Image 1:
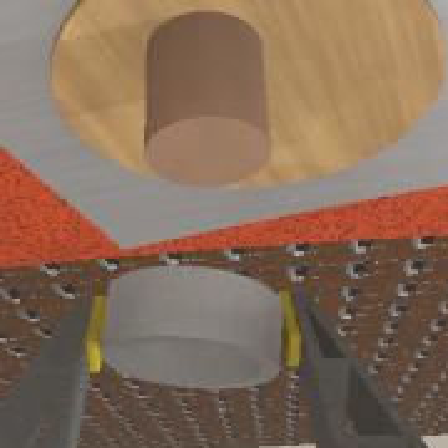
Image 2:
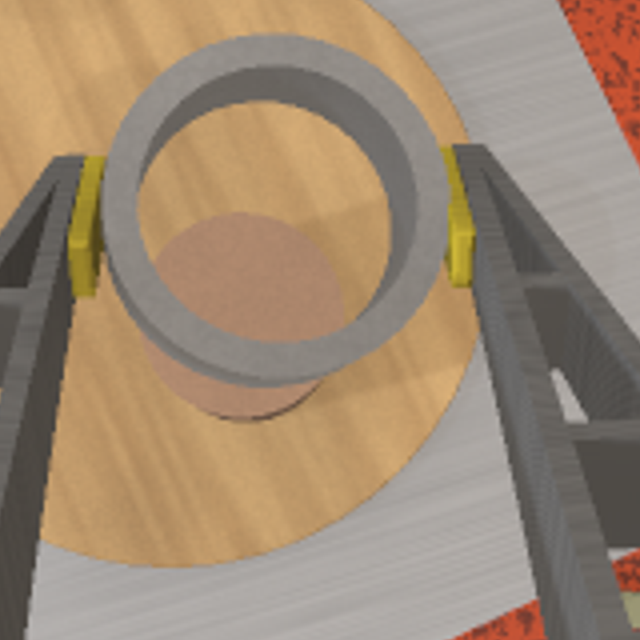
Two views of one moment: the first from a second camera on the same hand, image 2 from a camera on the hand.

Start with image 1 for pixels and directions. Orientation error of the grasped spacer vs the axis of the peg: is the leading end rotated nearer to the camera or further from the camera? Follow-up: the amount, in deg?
Nearer, 1.2°
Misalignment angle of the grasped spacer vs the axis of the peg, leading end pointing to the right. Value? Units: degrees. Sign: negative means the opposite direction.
6.9
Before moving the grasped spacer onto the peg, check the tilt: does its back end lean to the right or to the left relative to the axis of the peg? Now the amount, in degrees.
Left, 6.9°
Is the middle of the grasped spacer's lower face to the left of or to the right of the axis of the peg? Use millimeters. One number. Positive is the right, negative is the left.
-3.5
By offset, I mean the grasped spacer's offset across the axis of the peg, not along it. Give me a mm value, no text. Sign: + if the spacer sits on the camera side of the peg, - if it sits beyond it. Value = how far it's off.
-6.1
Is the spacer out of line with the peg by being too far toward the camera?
No
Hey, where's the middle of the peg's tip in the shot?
(208, 154)
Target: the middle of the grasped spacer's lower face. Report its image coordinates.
(195, 300)
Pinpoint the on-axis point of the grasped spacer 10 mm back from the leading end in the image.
(190, 349)
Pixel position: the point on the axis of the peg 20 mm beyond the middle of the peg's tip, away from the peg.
(211, 241)
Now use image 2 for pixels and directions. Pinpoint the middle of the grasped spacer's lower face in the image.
(264, 226)
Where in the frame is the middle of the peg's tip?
(240, 314)
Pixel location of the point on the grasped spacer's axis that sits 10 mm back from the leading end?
(275, 207)
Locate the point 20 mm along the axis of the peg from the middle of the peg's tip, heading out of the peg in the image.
(236, 296)
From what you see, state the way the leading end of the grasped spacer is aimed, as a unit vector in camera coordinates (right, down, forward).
[-0.15, 0.15, 0.98]
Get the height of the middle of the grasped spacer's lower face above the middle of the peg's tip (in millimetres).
29.6 mm
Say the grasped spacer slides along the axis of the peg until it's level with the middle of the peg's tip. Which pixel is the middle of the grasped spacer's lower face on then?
(266, 264)
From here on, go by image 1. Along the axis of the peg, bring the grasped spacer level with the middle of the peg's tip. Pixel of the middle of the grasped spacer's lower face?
(192, 171)
